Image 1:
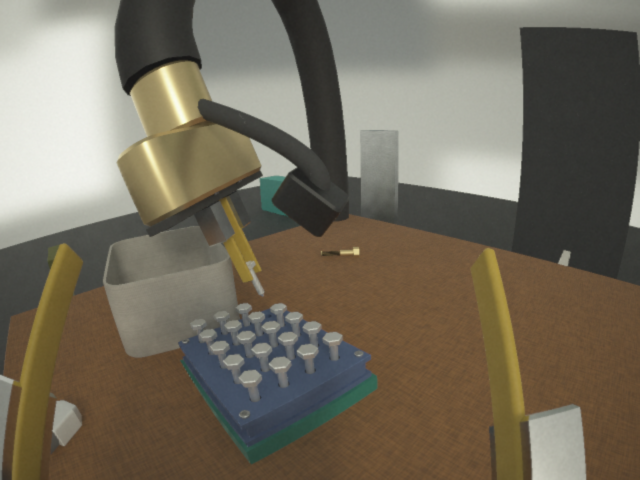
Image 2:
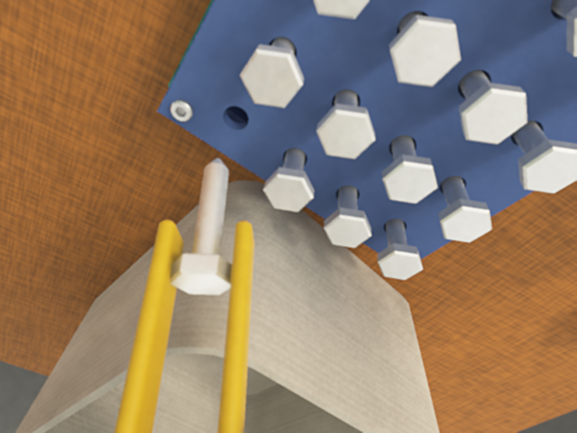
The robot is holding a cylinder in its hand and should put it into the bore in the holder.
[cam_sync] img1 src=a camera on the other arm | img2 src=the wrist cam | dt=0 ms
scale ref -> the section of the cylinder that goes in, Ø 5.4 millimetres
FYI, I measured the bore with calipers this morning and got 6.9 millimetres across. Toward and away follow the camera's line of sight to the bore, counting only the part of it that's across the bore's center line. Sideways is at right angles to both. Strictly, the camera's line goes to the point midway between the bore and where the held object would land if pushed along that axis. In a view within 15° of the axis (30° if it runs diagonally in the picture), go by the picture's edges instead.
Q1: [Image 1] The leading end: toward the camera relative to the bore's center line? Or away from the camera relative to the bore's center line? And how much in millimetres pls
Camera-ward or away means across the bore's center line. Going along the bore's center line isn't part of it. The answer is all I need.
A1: away, 0.5 mm
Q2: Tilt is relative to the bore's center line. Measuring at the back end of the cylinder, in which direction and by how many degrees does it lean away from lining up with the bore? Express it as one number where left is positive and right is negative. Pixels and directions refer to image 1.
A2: +17°
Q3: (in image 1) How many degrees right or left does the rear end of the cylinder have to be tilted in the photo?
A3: 17° right.
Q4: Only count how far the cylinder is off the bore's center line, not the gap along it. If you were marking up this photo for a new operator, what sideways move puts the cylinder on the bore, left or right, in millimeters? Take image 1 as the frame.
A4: Right, 0.8 mm
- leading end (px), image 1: (263, 296)
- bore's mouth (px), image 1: (267, 316)
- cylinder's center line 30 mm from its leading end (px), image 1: (246, 264)
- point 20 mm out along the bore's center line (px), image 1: (263, 294)
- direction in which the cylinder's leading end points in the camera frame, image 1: [0.38, 0.88, 0.27]
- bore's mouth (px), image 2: (235, 118)
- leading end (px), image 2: (218, 159)
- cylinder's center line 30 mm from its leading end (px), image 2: (201, 284)
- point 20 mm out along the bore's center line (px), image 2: (215, 160)
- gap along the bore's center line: 18.3 mm
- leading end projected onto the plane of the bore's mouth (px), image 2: (235, 121)
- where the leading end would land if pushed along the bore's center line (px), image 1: (266, 316)
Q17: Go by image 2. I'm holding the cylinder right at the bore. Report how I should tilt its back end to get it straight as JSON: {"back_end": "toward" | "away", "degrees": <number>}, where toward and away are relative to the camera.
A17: {"back_end": "toward", "degrees": 11}
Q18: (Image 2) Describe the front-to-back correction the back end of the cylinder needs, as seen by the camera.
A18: Leaning toward the camera
